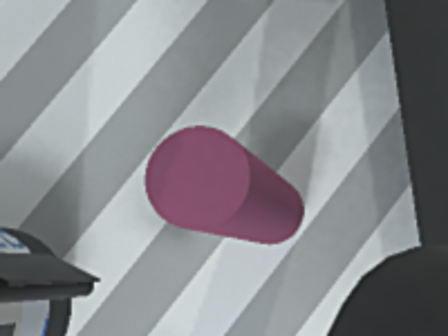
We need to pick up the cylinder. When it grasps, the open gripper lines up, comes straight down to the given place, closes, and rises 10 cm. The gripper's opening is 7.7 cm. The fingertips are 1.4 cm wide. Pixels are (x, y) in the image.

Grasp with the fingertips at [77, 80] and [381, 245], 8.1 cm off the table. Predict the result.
It's held firmly, and lifts cleanly.
